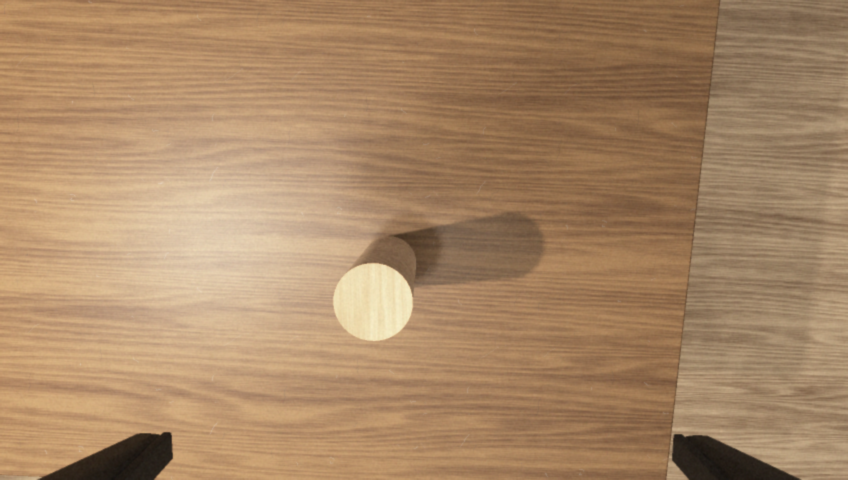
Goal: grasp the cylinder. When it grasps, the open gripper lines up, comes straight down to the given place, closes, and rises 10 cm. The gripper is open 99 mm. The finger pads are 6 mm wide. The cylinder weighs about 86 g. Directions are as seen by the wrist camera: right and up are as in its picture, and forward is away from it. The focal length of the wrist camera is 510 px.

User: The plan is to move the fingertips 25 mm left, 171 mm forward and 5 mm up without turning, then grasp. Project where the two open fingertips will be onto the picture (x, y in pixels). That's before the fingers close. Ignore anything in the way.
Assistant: (283, 306) and (468, 307)

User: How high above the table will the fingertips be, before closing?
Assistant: 100 mm

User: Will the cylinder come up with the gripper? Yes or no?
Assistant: Yes

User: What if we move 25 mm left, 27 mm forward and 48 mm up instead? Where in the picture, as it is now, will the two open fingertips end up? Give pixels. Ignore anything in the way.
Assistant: (126, 212) and (519, 214)

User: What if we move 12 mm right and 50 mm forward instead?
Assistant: (297, 377) and (631, 378)

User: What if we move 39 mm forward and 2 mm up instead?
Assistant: (244, 382) and (604, 383)
